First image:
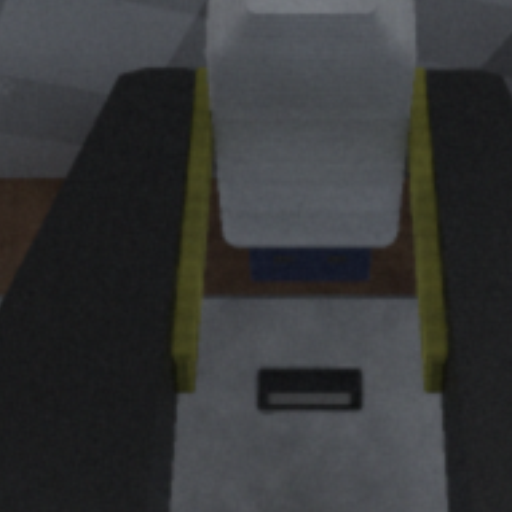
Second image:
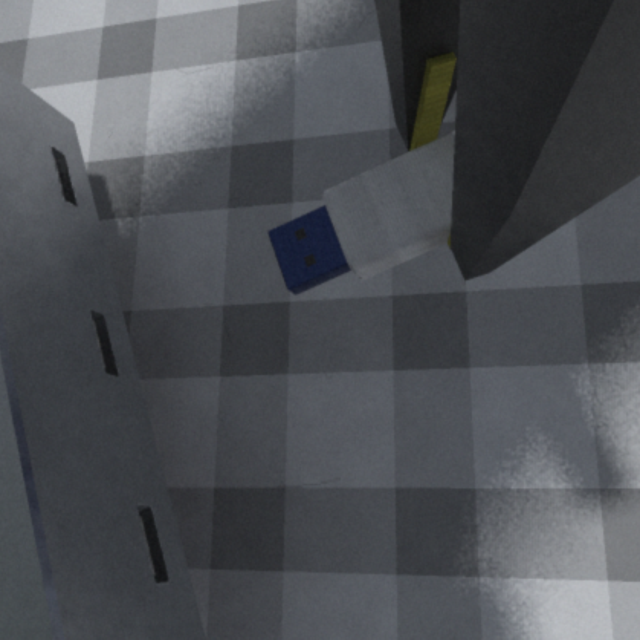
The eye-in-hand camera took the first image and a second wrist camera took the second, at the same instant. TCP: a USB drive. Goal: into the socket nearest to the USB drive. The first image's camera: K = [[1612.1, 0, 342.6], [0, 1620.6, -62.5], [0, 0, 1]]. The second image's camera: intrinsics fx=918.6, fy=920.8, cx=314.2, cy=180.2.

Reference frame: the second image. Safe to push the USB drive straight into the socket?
Yes. It's lined up and straight, so push it straight in.
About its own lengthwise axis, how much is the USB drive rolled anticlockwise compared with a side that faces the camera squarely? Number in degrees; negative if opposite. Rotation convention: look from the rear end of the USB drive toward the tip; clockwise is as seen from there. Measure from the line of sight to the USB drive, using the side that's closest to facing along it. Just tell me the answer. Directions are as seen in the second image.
-21.9
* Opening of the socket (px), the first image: (309, 389)
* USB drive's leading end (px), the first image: (310, 261)
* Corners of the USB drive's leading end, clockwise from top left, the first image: (251, 241), (368, 241), (369, 282), (250, 282)
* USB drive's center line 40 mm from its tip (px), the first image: (311, 57)
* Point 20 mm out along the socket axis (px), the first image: (309, 325)
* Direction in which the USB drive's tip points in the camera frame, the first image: [-0.02, 0.58, 0.82]
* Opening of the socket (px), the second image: (104, 343)
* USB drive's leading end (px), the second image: (280, 263)
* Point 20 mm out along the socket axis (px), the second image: (199, 300)
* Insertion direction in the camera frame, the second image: [-0.90, 0.41, 0.14]
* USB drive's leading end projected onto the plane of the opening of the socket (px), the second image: (104, 343)
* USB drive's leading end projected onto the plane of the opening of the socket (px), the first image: (309, 389)
